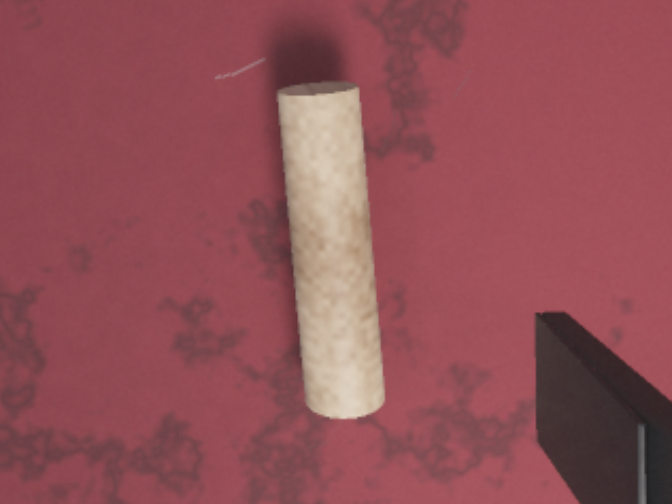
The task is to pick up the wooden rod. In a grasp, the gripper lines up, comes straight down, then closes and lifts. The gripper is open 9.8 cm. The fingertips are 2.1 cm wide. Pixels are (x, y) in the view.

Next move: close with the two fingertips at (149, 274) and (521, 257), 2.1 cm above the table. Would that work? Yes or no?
No
